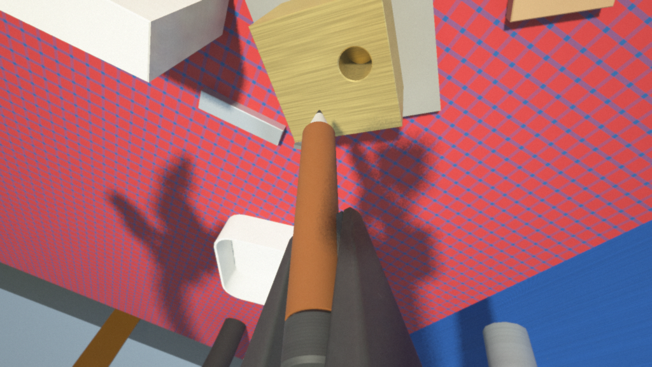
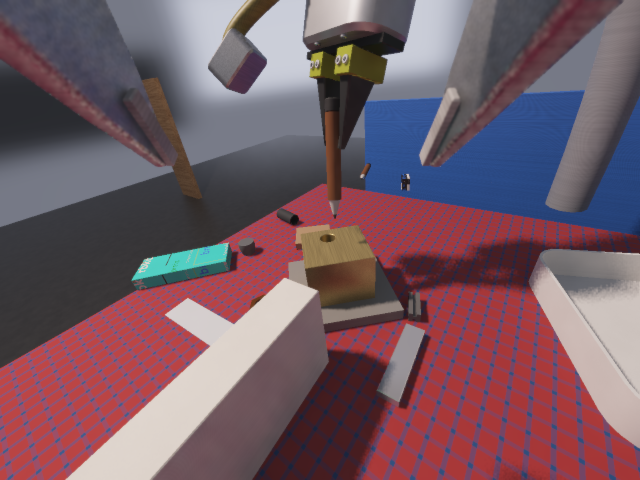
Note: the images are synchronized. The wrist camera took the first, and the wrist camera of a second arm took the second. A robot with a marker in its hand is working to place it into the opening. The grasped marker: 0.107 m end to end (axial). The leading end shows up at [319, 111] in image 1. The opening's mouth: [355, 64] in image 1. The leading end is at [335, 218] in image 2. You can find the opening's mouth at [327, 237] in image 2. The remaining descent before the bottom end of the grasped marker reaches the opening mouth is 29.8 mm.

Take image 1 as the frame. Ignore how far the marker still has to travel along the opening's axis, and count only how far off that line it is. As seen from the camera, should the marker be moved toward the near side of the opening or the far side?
near

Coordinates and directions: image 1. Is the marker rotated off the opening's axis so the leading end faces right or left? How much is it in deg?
left, 11.4°

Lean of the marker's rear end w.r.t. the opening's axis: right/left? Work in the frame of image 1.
right

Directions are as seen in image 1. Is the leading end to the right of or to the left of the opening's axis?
left

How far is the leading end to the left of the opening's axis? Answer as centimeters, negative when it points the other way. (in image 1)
0.7
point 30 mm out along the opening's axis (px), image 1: [346, 89]
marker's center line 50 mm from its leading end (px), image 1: [317, 185]
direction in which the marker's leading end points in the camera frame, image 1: [0.00, -0.67, 0.74]
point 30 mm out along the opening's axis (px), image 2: [325, 213]
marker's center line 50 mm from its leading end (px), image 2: [333, 167]
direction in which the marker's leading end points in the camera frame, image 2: [0.04, 0.93, 0.36]
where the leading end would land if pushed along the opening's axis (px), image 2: [337, 243]
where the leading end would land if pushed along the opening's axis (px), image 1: [331, 84]

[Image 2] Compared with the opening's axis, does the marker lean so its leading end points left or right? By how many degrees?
left, 3.5°

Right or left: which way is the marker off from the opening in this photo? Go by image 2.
It's off to the right.
